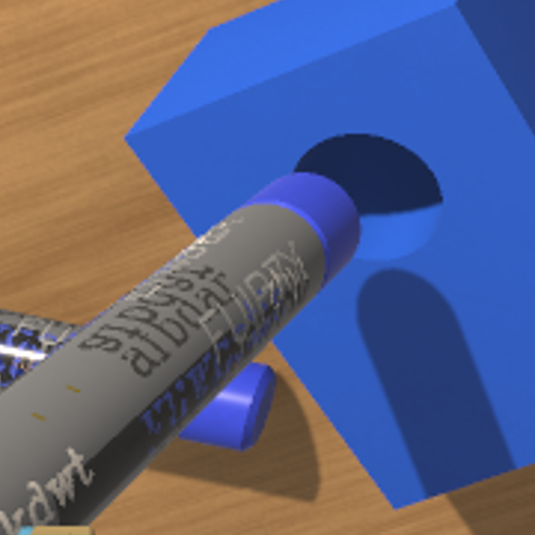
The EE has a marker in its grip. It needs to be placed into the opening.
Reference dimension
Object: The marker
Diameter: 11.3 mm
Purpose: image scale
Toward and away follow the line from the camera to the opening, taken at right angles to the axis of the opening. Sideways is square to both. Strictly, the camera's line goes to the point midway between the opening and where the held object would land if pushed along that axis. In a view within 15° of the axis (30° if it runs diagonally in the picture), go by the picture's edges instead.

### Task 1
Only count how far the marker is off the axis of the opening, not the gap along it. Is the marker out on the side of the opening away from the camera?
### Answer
No
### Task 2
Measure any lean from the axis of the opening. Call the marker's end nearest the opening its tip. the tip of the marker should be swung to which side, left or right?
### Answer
left
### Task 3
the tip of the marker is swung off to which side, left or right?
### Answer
right
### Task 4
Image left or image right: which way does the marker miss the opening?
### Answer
Image left
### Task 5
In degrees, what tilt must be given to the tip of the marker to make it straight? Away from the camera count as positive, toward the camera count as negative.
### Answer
-12°
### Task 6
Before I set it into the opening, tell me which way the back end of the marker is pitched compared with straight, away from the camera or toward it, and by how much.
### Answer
Toward the camera by 12°
